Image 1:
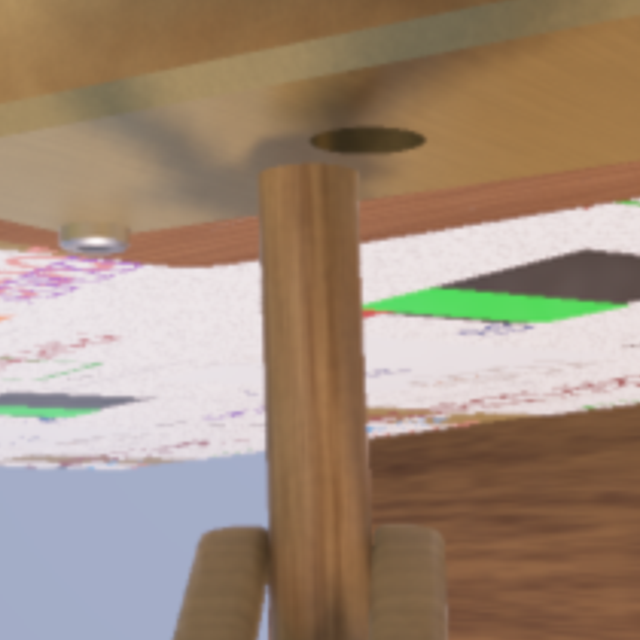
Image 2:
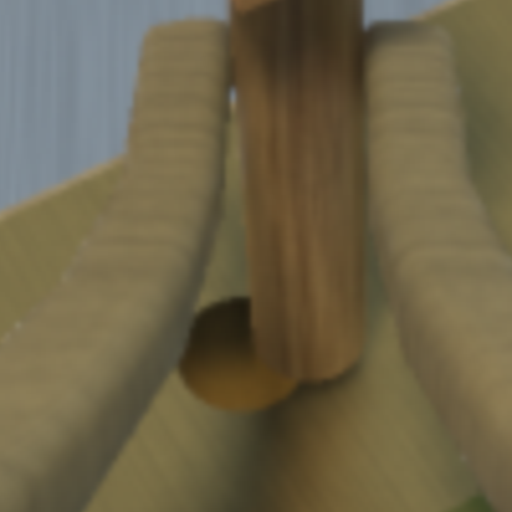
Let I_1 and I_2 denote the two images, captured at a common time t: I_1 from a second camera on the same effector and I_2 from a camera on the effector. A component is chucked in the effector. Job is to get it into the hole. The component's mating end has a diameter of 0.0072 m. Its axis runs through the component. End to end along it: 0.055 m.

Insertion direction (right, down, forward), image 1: [-0.01, -0.99, 0.15]
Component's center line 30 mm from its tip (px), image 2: (296, 32)
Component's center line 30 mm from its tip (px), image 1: (322, 601)
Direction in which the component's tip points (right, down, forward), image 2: [0.01, 0.68, 0.73]
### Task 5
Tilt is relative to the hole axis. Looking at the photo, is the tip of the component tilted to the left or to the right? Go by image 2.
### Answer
To the right.
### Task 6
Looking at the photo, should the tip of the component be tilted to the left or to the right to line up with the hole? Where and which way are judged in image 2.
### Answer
To the left.
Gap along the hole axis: 2.4 mm
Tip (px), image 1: (307, 175)
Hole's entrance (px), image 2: (241, 353)
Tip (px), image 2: (309, 331)
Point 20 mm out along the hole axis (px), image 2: (236, 168)
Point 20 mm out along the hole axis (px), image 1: (370, 421)
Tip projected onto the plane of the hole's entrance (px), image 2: (309, 351)
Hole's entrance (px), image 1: (367, 141)
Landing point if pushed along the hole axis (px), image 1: (307, 142)
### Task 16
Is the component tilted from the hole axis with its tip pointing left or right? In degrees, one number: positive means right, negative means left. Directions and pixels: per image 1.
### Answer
-1.7
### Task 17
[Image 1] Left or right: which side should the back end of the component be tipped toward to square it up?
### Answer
Left
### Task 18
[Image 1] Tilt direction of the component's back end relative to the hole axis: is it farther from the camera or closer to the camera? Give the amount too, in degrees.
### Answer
Closer, 0.1°
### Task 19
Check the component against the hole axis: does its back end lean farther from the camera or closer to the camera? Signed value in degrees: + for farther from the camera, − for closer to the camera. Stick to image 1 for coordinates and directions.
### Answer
-0.1
